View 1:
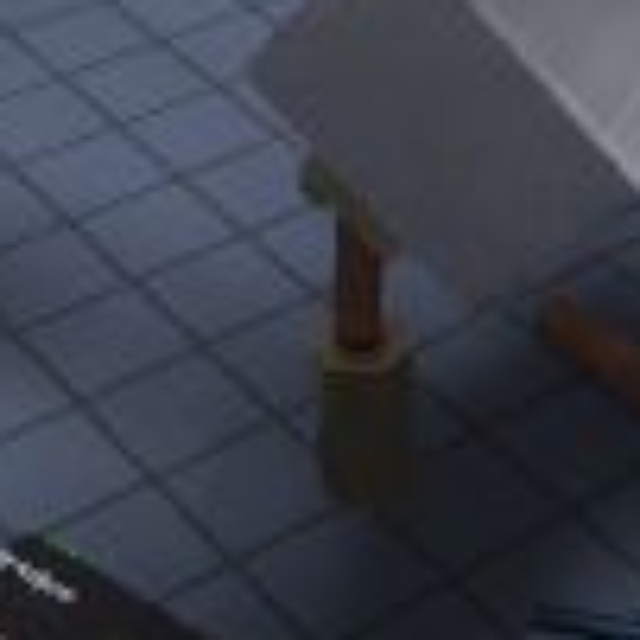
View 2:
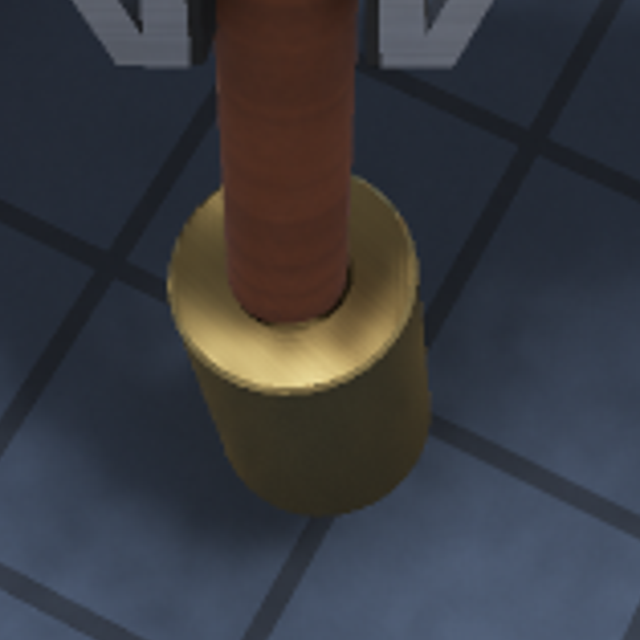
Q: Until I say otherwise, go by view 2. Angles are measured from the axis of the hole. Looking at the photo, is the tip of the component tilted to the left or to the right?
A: To the left.
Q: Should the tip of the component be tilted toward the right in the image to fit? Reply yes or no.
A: yes
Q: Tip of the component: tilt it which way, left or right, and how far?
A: 6° to the right
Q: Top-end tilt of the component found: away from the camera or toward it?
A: The top end is tilted 6° away from the camera.
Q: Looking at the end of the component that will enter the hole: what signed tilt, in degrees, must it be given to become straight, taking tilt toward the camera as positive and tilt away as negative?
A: -6°
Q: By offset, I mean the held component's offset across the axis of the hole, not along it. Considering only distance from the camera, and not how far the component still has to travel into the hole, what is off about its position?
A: It is too close to the camera
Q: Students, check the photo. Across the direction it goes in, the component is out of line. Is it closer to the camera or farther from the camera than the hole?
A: Closer
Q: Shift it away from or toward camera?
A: Away
